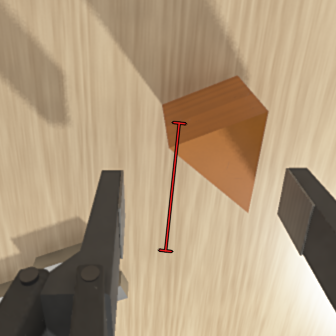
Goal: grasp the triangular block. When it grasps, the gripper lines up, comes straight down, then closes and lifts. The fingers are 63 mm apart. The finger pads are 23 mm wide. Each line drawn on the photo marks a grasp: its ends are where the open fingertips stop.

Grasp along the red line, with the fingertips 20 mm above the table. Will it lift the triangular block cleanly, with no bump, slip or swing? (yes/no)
no
